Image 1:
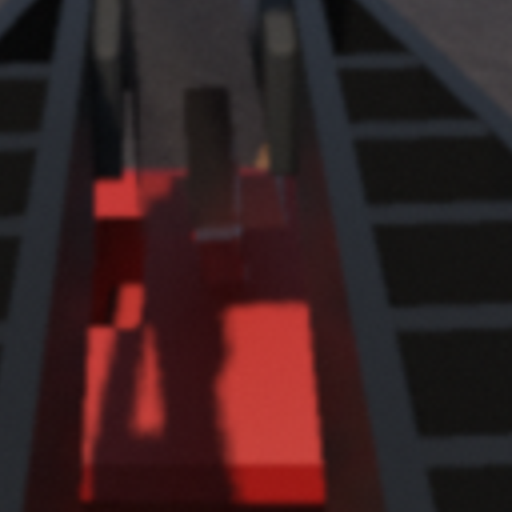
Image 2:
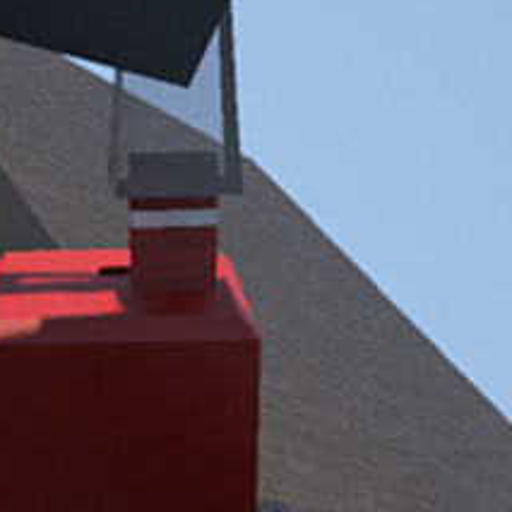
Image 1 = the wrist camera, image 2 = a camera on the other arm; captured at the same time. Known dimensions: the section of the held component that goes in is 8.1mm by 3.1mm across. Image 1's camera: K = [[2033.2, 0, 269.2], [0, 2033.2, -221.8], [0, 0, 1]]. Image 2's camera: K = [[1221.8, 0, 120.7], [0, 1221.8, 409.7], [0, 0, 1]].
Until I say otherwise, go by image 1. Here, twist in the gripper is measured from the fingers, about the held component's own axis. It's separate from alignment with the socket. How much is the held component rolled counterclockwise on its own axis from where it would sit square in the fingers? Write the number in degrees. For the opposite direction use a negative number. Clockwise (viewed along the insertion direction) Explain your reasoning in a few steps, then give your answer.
Across its leading end, its midline runs from x=203, y=239 to x=243, y=236
Square in the fingers, that would run from x=203, y=239 to x=243, y=236
So it's rolled about 0°
So: 0

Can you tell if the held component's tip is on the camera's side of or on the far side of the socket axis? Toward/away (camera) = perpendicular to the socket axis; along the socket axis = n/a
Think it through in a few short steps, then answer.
Image 1: leading end at x=223, y=237, socket at x=115, y=270
Image 2: leading end at x=172, y=287, socket at x=143, y=270
Let g be the gap along the axis, d the offset away from image 1's camera, and s the offset to the right in image 1
s ≈ 8.1 mm
In image 1 it looks 0.4 mm out along the axis: 0.54 g + 0.84 d - 0.04 s = 0.4
In image 2 it looks -1.7 mm out along the axis: 0.97 g + 0.06 d - 0.23 s = -1.7
Solving: g = 0.1 mm, d = 0.8 mm
So: Far side

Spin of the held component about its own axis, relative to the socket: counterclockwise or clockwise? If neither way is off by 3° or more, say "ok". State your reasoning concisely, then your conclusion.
Across its leading end, its midline runs from x=203, y=239 to x=243, y=236
Matched to the socket, that would run from x=203, y=237 to x=243, y=237
So it's rolled about 5° counterclockwise
So: Counterclockwise

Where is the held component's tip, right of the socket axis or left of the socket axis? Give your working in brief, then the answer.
Leading end at x=223, y=237, socket at x=115, y=270
Gap along the axis ≈ 0.2 mm
Pushed straight in, it lands at x=223, y=239
Its miss has a component of 112.1 px right
Scale that way ≈ 13.88 px/mm
Offset = 112.1 / 13.88 = 8.1 mm
So: Right

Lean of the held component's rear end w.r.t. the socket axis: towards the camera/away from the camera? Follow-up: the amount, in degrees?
0°
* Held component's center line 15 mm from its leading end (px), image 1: x=204, y=114
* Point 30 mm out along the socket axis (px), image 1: x=55, y=9
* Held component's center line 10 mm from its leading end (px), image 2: x=173, y=183
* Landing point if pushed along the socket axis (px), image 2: x=172, y=289

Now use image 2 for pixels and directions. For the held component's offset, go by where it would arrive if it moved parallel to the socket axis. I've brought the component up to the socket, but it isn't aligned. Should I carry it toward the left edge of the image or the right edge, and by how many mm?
The left edge, 2.9 mm
